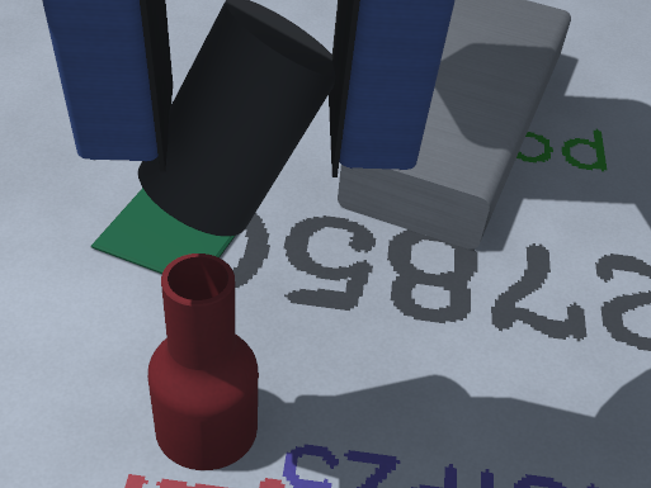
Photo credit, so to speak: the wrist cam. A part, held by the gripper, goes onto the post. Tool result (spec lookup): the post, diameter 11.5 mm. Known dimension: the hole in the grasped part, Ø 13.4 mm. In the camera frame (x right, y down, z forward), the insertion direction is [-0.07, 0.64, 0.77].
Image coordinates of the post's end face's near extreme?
[199, 305]
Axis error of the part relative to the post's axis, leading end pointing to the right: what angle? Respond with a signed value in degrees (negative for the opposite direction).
-29
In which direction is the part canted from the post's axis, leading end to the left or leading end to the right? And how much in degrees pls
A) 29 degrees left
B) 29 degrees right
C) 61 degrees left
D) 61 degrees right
A
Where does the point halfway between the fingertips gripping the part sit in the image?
[250, 130]
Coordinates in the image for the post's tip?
[198, 278]
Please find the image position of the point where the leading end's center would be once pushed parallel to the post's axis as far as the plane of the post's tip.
[197, 284]
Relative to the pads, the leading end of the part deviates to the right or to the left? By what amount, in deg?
28 degrees left
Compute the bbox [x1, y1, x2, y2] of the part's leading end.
[136, 161, 245, 237]
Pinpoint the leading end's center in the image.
[192, 198]
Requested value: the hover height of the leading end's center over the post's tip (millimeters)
17.5
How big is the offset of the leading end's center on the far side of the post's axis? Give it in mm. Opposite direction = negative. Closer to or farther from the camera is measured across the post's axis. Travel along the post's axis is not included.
-1.4
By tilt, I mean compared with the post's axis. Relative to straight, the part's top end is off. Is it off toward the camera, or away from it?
away
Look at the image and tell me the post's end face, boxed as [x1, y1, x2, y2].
[161, 252, 234, 305]
